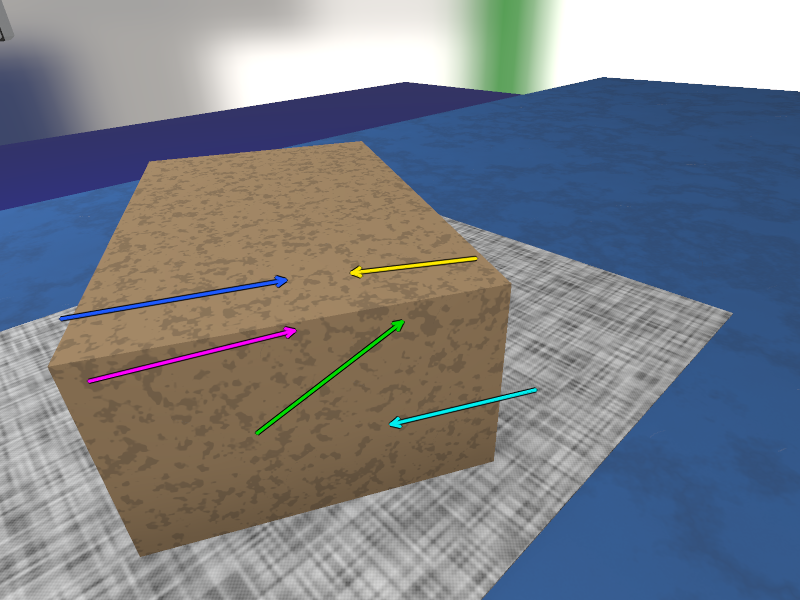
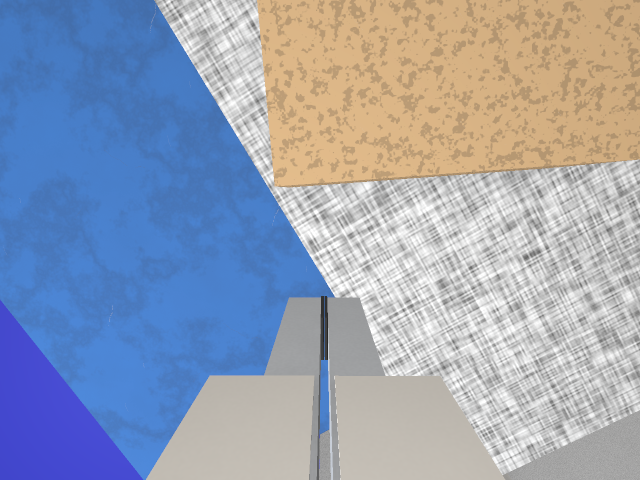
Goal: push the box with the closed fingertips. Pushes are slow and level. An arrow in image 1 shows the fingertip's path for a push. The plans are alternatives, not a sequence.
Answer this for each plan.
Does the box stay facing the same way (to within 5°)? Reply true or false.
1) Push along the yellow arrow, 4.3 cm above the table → true
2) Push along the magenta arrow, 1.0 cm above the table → true
